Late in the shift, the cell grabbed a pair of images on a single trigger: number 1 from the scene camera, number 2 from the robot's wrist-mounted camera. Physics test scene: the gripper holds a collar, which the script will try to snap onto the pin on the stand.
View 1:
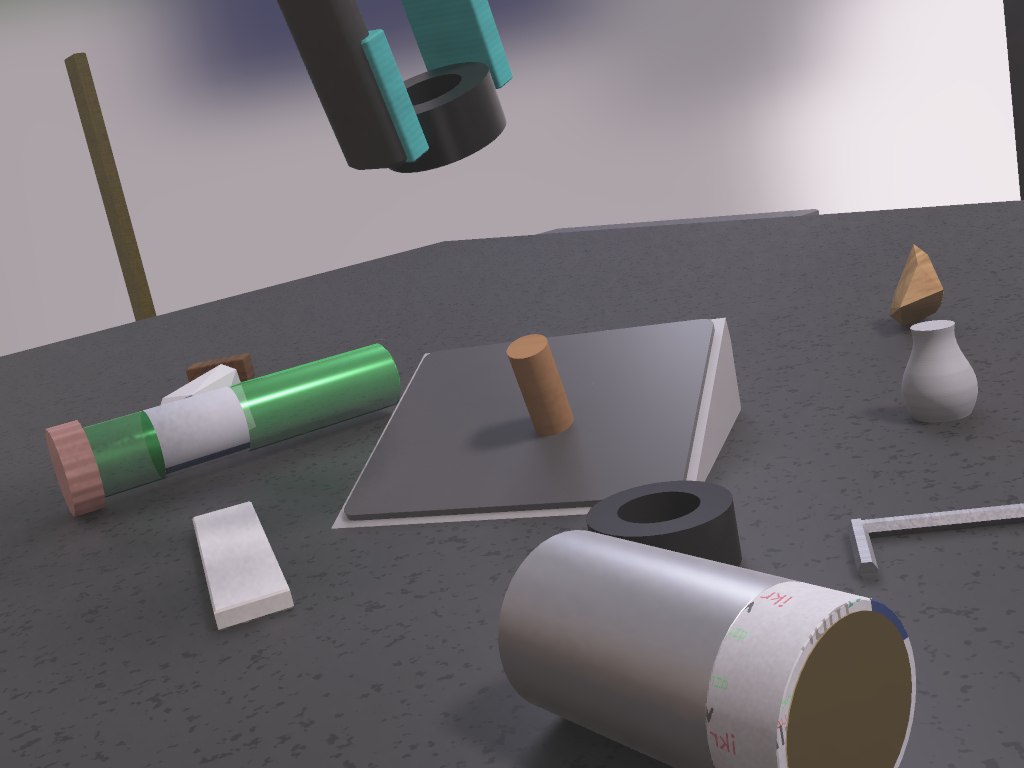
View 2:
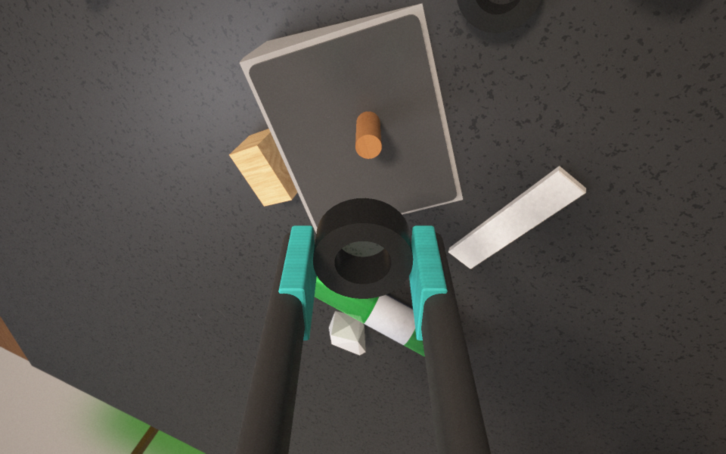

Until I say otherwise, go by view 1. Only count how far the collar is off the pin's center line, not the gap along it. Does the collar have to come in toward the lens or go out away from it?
in
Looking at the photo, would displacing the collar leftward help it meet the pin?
No
